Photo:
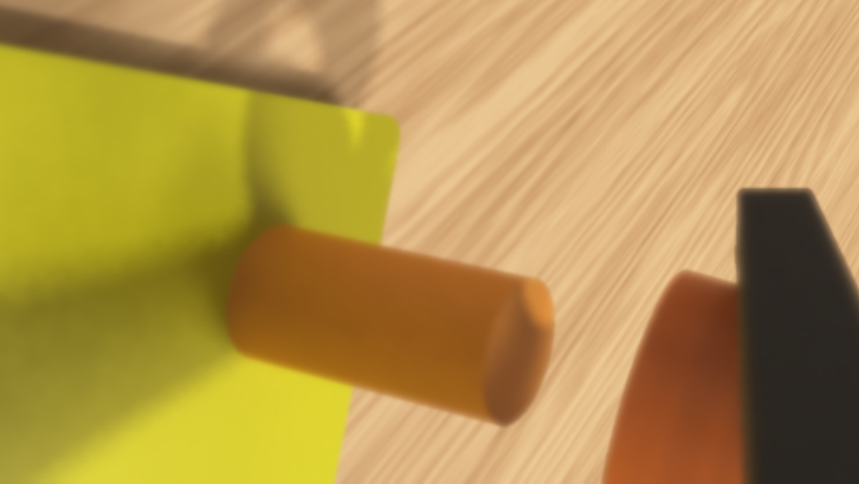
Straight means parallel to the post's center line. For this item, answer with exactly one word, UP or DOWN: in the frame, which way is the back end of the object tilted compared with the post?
DOWN

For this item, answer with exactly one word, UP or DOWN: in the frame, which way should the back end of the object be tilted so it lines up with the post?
UP

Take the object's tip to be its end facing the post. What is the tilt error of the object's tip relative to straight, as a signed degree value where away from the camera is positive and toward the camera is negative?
-11°

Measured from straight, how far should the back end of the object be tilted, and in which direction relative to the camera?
11°, toward the camera

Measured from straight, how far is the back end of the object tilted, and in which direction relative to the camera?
11°, away from the camera

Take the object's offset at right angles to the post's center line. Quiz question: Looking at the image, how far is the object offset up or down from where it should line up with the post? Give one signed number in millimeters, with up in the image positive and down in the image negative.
-2 mm

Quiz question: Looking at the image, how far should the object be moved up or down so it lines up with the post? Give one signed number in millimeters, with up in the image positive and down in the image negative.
+2 mm
